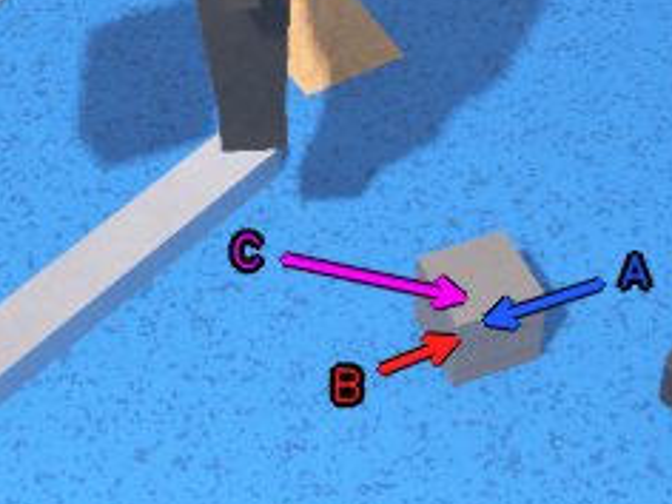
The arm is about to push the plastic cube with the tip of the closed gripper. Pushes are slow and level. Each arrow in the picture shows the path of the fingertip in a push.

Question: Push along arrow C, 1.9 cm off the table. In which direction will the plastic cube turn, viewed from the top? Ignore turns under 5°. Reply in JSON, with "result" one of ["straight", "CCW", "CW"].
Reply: {"result": "CW"}
